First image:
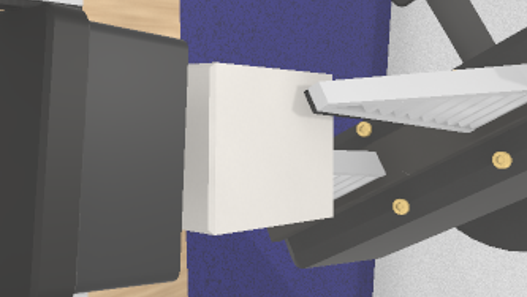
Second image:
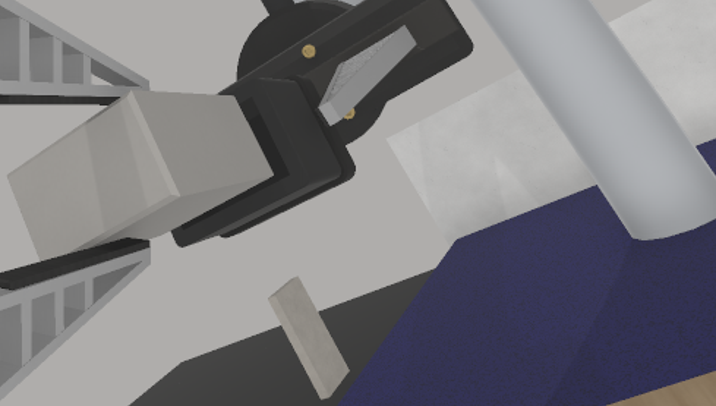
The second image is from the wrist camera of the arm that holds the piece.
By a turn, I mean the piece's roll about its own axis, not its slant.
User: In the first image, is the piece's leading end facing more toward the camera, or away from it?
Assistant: Toward
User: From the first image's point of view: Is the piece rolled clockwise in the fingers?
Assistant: Yes
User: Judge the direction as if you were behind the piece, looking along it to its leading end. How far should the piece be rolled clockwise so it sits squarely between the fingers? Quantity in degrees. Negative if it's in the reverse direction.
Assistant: 29
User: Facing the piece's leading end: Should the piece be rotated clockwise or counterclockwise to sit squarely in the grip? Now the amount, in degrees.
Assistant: Counterclockwise, 29 degrees
